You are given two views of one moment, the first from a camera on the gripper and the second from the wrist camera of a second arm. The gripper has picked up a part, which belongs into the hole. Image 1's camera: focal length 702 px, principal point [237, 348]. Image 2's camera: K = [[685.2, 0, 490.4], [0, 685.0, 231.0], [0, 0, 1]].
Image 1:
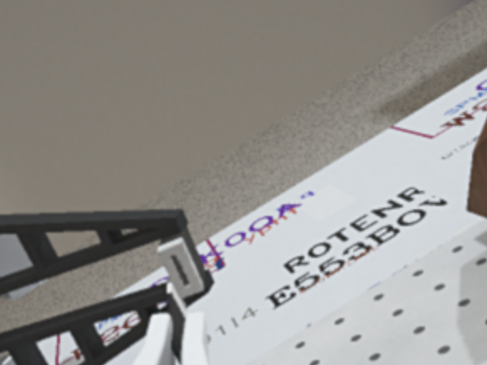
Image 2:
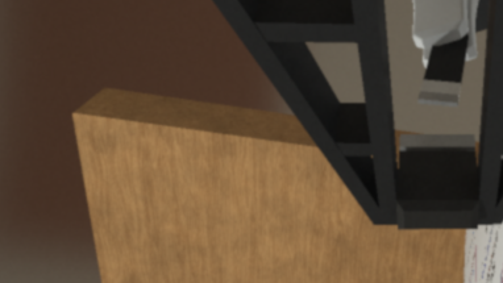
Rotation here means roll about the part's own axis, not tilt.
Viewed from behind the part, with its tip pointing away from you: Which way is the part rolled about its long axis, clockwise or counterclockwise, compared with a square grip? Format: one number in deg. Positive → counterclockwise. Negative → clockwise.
21.0
